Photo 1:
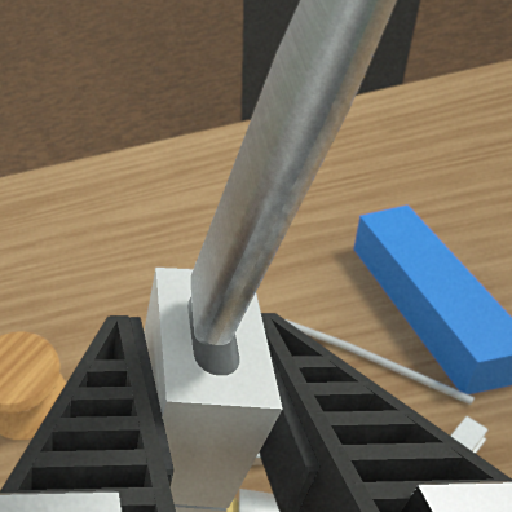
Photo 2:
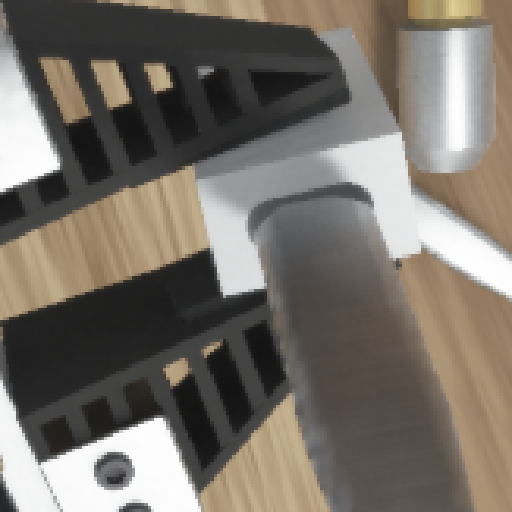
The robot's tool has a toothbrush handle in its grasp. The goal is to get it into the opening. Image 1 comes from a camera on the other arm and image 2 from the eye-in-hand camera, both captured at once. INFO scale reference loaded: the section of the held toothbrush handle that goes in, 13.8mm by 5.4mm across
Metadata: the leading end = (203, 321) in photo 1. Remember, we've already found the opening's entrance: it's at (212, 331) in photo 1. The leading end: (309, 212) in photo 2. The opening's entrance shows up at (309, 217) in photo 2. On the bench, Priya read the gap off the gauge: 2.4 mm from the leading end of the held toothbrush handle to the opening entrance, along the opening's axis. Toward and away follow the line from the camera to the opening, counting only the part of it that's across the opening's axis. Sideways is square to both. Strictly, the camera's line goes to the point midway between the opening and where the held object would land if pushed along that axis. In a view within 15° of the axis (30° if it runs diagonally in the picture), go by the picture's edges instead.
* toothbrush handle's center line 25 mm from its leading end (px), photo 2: (347, 332)
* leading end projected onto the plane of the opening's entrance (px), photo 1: (201, 330)
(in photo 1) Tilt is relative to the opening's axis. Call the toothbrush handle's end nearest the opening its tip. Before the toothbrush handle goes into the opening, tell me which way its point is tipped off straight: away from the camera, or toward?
Toward
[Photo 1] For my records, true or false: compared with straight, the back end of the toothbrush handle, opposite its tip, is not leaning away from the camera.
False
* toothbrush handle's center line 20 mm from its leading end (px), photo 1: (245, 227)
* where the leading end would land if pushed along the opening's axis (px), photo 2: (307, 203)
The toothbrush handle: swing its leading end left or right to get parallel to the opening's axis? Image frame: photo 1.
right
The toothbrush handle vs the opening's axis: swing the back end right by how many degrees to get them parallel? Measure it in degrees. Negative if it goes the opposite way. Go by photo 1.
-4
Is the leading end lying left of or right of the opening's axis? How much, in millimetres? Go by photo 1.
1.6 mm left
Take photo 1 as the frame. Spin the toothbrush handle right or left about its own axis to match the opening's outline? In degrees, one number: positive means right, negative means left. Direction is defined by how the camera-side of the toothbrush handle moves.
2
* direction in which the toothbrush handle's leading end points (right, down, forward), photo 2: [-0.03, -0.55, 0.83]
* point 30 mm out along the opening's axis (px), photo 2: (346, 342)
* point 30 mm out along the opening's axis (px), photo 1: (260, 183)
